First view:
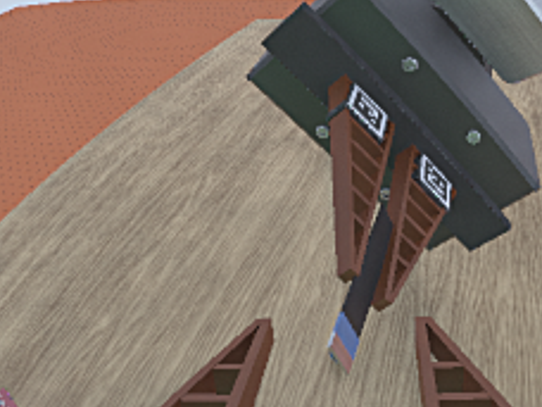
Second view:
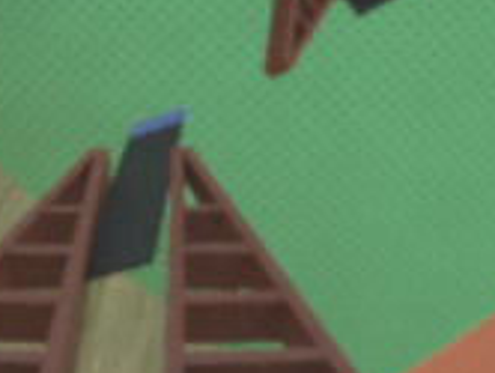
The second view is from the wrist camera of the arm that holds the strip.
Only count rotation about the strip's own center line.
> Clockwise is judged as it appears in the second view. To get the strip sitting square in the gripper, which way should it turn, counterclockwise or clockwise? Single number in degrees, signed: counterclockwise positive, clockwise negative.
-20
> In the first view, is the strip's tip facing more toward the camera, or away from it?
Toward
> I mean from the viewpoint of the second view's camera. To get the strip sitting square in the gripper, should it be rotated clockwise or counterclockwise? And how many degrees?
20° clockwise
